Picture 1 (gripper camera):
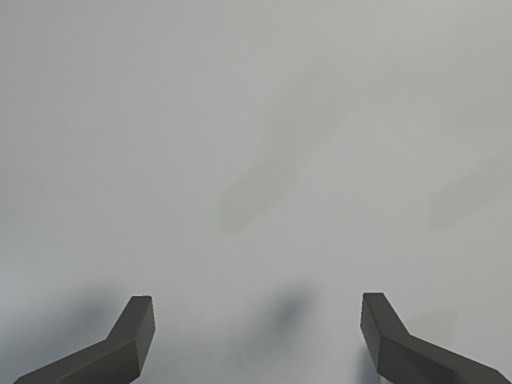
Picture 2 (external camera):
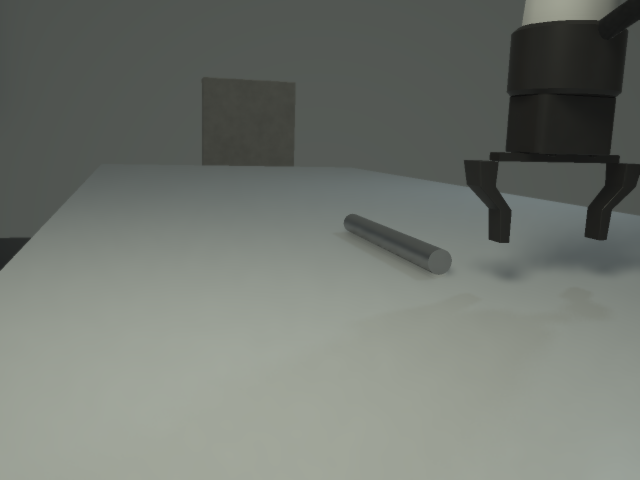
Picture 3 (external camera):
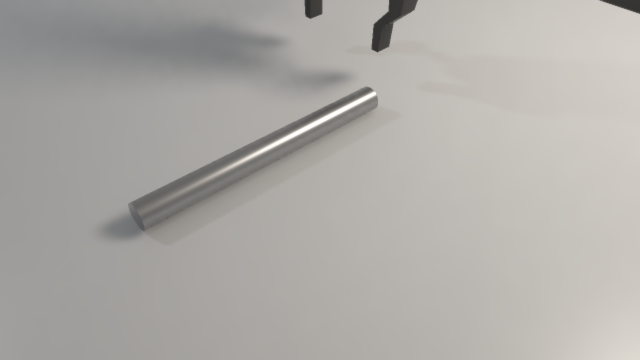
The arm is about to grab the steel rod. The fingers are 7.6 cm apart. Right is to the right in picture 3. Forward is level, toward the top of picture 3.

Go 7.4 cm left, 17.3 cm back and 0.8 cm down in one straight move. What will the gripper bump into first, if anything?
Nothing
